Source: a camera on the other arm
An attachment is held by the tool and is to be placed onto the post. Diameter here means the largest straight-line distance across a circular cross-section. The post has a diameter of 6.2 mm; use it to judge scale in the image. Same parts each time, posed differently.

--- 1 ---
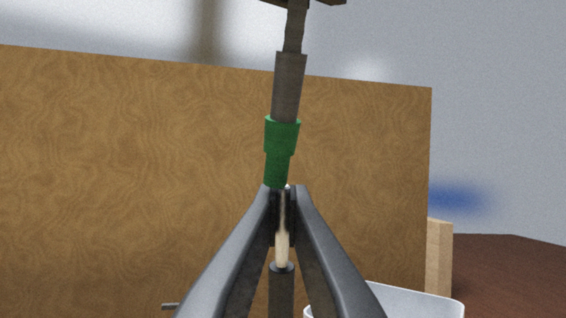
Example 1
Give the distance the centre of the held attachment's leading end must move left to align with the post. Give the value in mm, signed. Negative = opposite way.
-3.8

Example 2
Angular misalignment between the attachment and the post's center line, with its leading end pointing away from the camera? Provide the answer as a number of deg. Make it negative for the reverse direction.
6

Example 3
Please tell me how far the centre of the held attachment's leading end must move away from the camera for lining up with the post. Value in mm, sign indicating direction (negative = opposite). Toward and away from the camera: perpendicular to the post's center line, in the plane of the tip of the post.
1.9

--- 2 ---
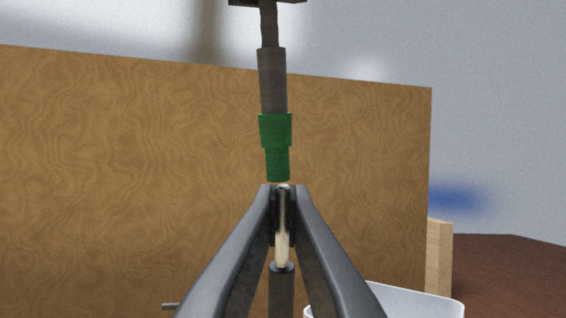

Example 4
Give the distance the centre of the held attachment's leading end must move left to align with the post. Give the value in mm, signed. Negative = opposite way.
-2.1

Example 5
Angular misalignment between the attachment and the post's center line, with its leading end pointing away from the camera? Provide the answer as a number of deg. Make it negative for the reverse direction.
-4

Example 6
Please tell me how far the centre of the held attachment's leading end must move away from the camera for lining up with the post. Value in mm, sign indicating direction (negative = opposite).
1.0

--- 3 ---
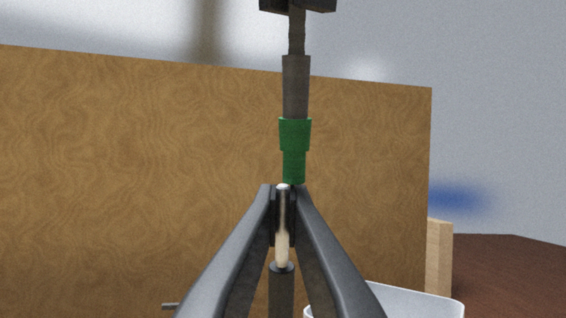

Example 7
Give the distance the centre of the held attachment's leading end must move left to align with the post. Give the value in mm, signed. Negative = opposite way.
4.7

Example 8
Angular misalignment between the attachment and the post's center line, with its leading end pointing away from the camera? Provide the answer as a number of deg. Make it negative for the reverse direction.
-2

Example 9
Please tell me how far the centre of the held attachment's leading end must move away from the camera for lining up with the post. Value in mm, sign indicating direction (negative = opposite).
-4.5

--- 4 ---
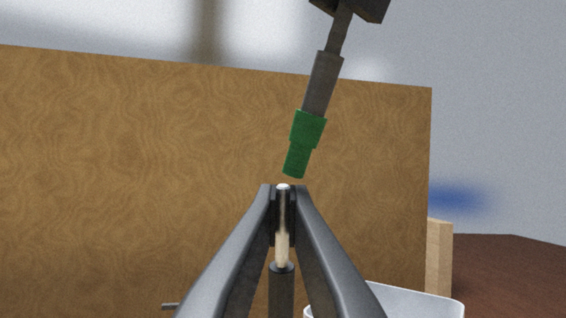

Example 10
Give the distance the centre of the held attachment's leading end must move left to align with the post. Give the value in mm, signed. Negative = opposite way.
4.0

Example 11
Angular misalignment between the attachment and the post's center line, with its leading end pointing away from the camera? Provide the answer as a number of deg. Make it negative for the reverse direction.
-3

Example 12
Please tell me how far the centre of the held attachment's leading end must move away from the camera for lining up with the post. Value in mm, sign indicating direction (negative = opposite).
-6.1

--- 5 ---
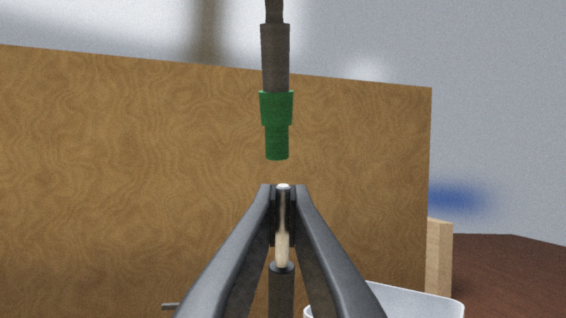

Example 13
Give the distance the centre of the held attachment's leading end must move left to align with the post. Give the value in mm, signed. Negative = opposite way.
-2.9

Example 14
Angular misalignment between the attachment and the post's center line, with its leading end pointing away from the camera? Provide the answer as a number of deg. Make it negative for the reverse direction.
2

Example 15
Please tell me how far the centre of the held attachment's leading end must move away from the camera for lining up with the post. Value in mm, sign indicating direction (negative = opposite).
-2.9

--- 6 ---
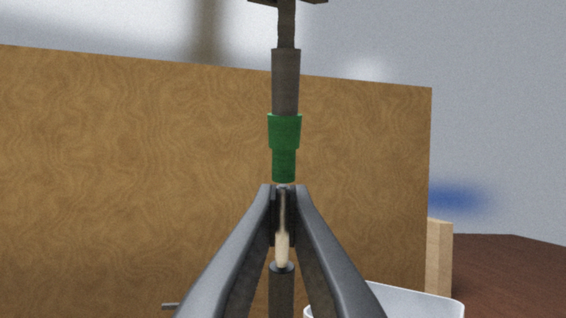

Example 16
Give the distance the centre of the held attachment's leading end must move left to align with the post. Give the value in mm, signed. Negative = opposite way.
0.0

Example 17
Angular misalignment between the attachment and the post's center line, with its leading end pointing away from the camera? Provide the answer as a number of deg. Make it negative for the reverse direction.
0

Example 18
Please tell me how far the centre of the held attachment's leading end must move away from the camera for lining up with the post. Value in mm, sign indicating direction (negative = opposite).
0.0

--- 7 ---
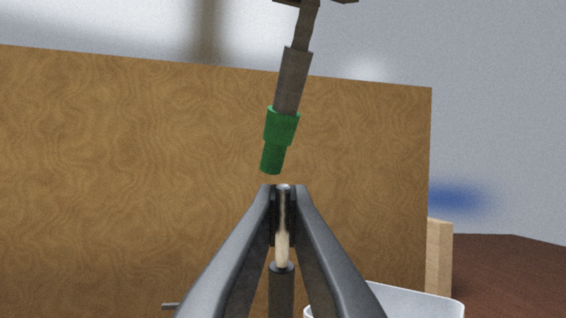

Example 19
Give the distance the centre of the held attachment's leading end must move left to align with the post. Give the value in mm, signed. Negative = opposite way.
-6.2

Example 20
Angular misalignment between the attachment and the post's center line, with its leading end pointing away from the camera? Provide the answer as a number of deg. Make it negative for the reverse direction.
9

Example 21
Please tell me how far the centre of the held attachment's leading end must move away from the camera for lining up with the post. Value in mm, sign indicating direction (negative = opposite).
-8.9

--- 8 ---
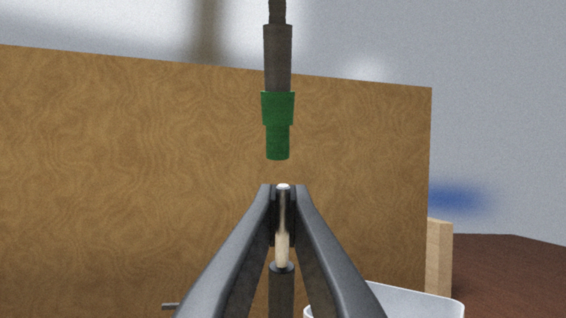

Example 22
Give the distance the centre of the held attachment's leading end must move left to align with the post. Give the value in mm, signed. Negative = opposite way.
-2.7

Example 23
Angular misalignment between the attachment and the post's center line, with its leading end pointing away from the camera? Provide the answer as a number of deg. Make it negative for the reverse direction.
-1

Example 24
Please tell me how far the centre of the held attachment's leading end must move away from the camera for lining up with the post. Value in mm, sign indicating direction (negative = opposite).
-2.9
